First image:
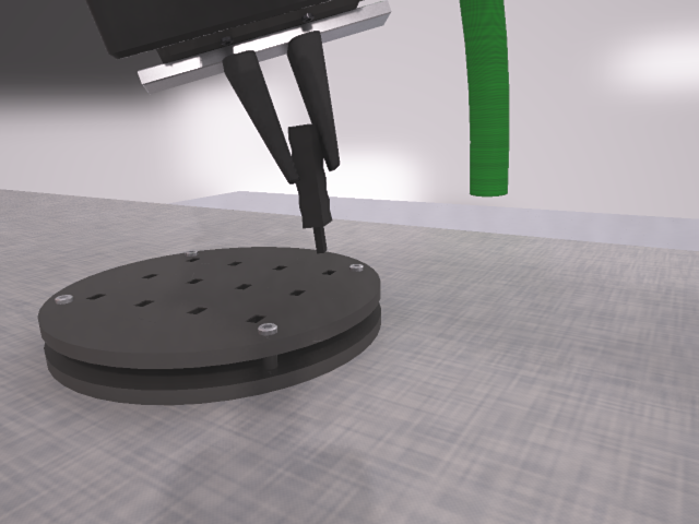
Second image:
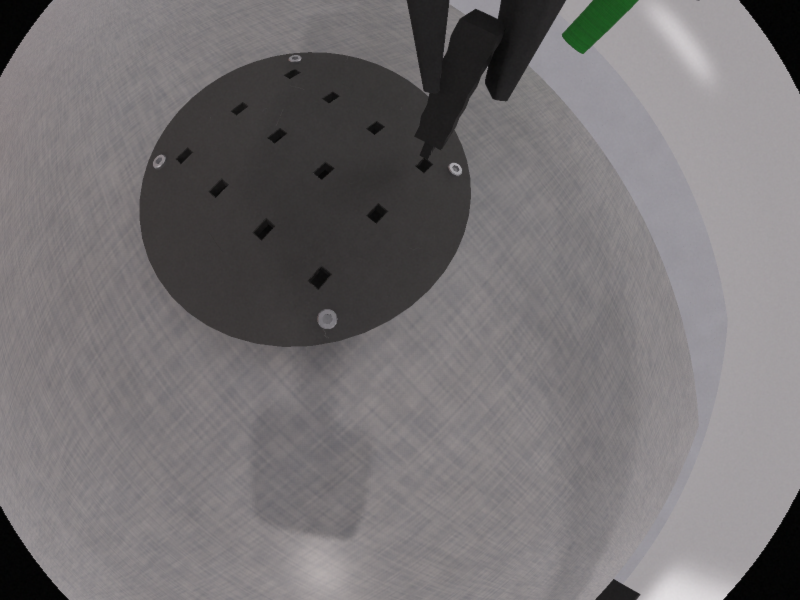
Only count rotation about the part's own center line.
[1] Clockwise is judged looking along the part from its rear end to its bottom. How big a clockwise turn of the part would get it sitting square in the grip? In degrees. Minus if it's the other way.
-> -27
